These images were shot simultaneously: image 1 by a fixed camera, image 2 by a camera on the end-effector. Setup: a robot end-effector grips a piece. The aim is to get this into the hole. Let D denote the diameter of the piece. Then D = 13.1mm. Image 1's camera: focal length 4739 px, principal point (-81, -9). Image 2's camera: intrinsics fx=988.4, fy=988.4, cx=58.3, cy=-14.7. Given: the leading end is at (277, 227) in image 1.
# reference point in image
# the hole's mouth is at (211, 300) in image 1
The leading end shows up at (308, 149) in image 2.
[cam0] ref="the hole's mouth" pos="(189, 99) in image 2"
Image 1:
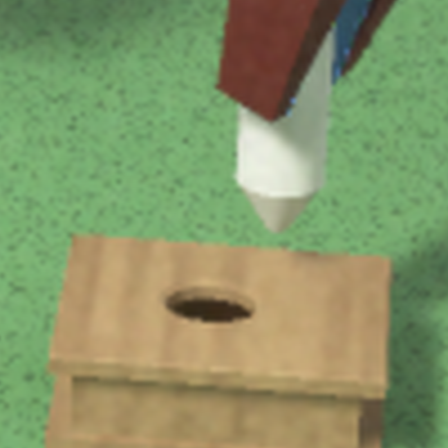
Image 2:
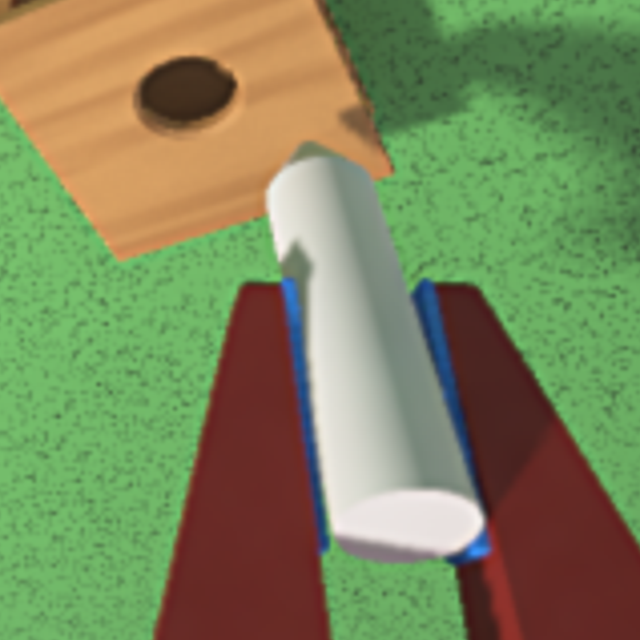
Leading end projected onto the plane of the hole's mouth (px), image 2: (299, 112)
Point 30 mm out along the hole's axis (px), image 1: (222, 111)
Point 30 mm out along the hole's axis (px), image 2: (213, 282)
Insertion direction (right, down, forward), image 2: [0.02, -0.57, 0.82]

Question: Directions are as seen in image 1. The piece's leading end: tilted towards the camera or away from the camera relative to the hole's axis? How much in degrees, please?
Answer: 0.0 degrees
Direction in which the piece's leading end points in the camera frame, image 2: [0.02, -0.57, 0.82]

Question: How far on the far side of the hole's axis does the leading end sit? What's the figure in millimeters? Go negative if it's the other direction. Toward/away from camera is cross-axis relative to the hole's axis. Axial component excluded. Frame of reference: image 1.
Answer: 12.1

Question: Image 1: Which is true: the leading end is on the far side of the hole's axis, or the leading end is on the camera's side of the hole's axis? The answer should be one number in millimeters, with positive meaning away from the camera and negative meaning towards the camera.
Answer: 12.1
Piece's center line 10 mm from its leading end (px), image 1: (281, 166)
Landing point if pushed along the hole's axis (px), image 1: (274, 270)

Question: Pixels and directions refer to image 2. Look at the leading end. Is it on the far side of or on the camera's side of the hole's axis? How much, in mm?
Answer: 5.7 mm to the far side

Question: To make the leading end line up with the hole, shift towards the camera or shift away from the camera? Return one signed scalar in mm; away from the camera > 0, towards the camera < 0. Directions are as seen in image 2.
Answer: -5.7
